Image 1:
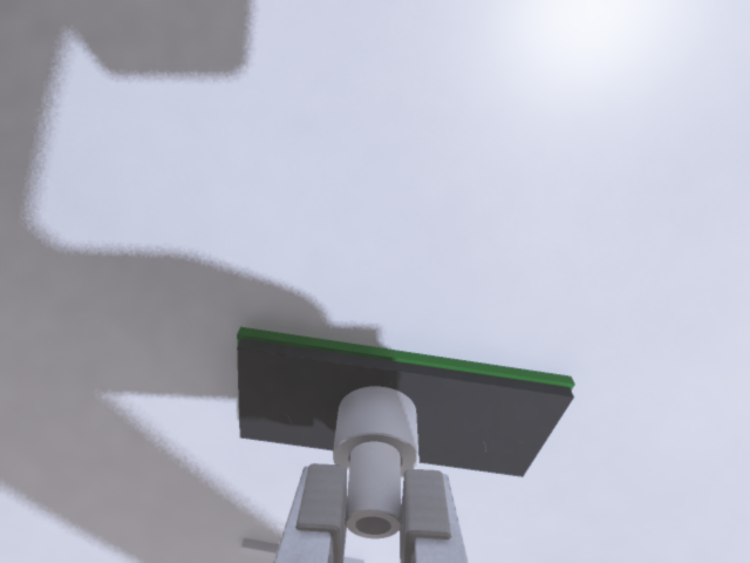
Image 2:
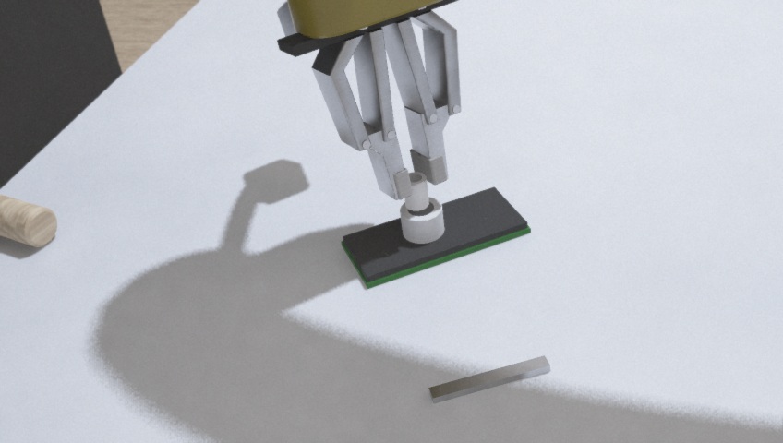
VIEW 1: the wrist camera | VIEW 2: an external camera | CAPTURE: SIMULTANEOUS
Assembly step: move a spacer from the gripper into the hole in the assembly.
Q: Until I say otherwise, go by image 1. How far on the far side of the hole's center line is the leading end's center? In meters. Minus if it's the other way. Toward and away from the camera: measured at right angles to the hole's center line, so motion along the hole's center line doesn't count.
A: -0.0036

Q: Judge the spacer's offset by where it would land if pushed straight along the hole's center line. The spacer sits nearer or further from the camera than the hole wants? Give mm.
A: Nearer, 3.6 mm.

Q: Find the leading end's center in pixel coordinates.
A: x=375, y=456

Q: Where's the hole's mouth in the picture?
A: x=375, y=460

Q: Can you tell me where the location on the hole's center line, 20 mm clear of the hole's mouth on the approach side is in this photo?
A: x=372, y=537

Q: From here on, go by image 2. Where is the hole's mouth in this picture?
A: x=420, y=208

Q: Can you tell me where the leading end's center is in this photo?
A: x=417, y=203

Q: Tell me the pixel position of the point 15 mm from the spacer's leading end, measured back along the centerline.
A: x=414, y=182

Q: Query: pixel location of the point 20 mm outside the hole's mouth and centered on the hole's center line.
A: x=417, y=179

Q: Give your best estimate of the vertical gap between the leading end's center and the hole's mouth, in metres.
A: 0.0011 m

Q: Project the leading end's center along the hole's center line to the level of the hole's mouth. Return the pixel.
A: x=417, y=205

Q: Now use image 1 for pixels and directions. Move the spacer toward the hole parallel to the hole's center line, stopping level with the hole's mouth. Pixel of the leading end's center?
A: x=375, y=453
